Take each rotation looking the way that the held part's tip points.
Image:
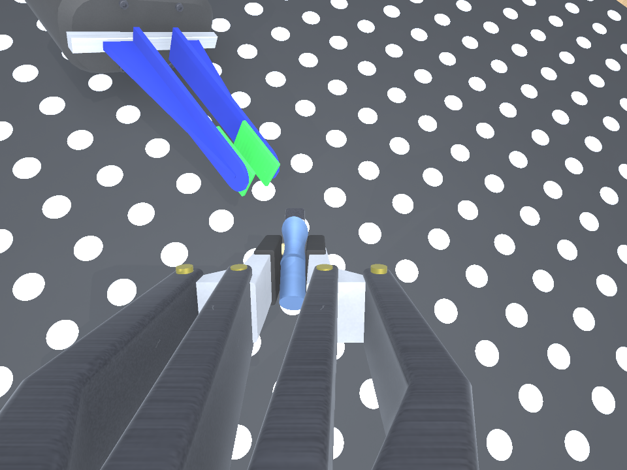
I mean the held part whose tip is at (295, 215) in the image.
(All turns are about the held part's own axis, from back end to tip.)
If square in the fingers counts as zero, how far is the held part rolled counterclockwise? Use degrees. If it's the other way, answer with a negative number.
-2
